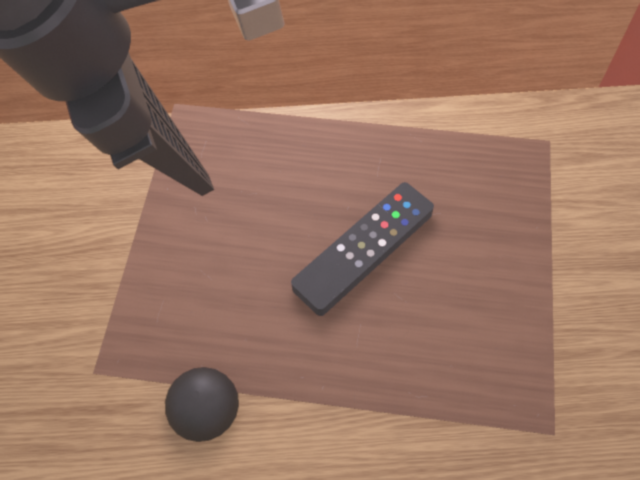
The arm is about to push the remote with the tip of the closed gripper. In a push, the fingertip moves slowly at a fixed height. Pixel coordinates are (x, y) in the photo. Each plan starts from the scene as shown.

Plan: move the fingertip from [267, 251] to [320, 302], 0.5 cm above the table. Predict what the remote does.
It slides, and turns counterclockwise by about 20° (seen from above).

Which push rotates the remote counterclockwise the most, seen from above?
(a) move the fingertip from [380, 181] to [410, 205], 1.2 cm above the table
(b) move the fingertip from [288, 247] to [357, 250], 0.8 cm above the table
(b)

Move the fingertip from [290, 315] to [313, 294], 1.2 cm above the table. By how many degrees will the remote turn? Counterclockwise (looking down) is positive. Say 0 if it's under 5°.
0
